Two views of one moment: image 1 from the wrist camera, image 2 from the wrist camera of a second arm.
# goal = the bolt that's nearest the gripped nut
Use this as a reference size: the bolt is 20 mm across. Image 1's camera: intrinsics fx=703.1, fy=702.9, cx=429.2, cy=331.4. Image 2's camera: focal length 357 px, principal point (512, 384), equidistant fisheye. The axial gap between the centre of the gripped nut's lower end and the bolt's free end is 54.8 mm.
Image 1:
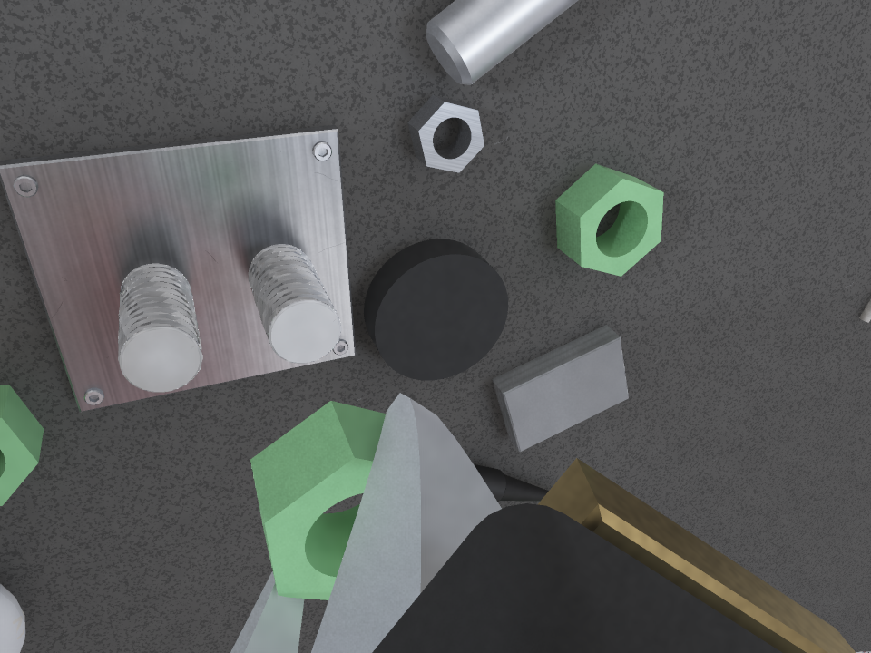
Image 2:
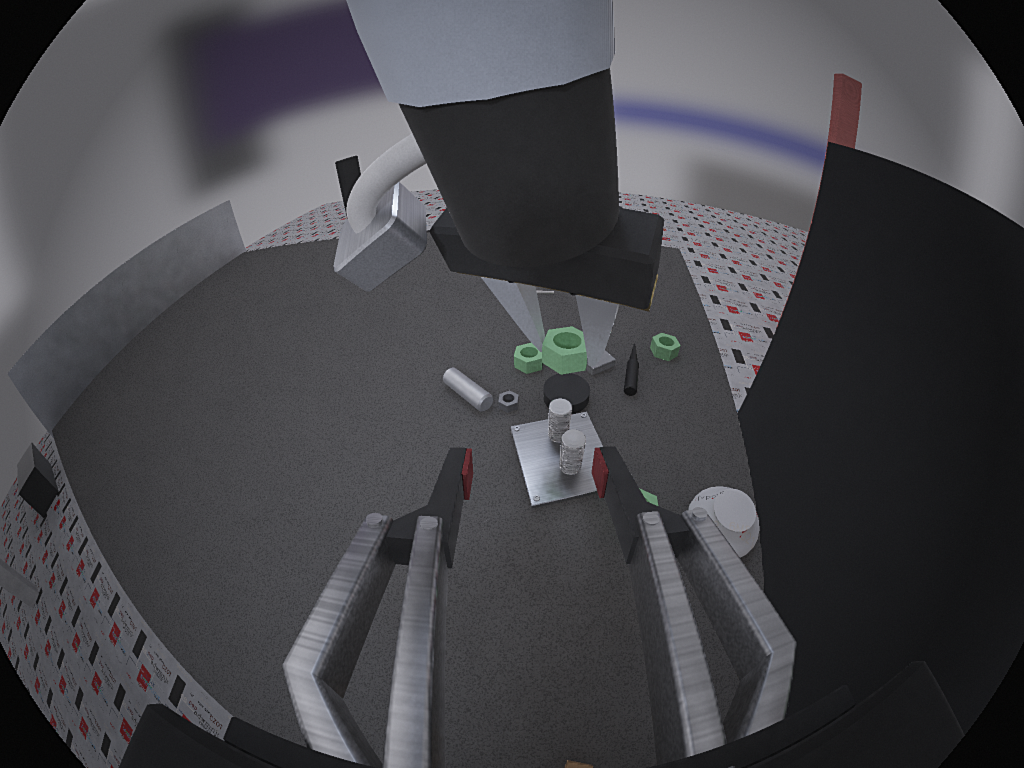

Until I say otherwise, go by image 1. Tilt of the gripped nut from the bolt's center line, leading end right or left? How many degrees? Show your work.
Leading end at (338, 474)
10 mm back along its center line: (351, 509)
If it were straight, that would be at (351, 509)
The difference has a component of 0.0 px right
At about 5.45 px/mm, that's 0.0 / 5.45 = 0.0 mm
Its back end leans asin(0.0 / 10) = 0° that way
Answer: 0°

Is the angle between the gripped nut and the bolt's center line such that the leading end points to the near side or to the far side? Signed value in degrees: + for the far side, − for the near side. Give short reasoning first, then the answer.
Leading end at (338, 474)
10 mm back along its center line: (351, 509)
If it were straight, that would be at (351, 509)
The difference has a component of 0.0 px to the near side
At about 3.76 px/mm, that's 0.0 / 3.76 = 0.0 mm
Its back end leans asin(0.0 / 10) = 0° that way
Answer: 0

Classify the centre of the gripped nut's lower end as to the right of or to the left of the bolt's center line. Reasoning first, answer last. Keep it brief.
Leading end at (338, 474), bolt at (305, 333)
Gap along the axis ≈ 54.8 mm
Pushed straight on, it lands at (287, 338)
Its miss has a component of 18.7 px left
Scale that way ≈ 3.88 px/mm
Offset = 18.7 / 3.88 = 4.8 mm
Answer: Left
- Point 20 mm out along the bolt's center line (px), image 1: (322, 374)
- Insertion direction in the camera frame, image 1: [-0.35, -0.49, 0.80]
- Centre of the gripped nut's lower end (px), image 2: (566, 359)
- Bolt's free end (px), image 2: (560, 406)
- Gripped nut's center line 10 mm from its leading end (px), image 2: (566, 348)
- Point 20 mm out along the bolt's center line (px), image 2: (561, 389)
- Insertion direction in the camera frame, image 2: [0.05, 0.74, 0.67]
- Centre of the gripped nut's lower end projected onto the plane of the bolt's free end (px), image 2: (562, 410)
